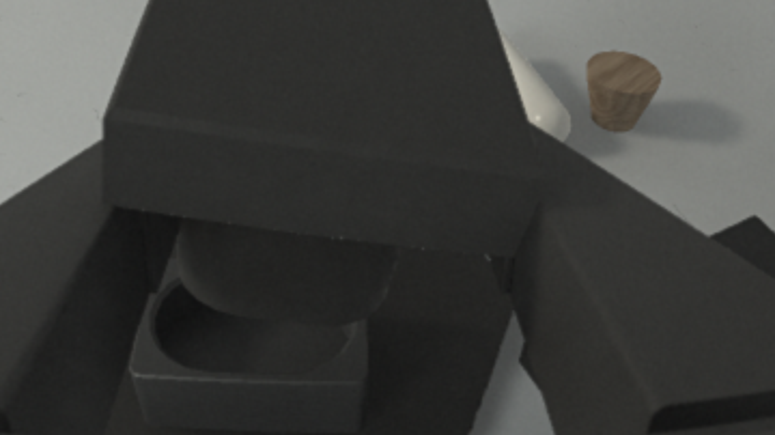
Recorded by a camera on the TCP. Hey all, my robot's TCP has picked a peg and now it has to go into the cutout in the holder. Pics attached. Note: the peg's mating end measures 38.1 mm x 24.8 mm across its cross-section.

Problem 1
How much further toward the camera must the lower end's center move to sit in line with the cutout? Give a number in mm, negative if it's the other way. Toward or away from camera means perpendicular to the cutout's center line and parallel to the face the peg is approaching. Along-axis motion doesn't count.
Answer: -4
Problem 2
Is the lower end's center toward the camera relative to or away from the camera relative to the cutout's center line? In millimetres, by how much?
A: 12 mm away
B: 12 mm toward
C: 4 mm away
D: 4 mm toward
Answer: D
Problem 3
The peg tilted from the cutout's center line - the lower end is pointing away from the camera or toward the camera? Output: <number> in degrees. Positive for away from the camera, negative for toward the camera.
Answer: 1
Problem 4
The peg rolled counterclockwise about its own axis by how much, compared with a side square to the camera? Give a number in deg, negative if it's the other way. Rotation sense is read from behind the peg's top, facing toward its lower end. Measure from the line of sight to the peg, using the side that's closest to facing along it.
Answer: 6
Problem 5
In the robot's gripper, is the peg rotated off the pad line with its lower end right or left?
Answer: left
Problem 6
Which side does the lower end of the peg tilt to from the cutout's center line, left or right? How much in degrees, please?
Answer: left, 10°
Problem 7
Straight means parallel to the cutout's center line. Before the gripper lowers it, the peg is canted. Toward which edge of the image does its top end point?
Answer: Right
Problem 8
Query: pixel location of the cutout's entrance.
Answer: [252, 316]
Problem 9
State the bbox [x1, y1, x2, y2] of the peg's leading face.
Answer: [176, 214, 386, 326]
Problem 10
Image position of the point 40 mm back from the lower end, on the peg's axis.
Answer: [321, 83]
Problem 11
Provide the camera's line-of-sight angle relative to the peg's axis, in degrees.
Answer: 44°
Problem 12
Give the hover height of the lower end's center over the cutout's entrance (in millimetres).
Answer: 17 mm
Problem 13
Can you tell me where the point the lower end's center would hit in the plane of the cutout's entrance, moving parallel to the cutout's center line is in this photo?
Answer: [286, 329]
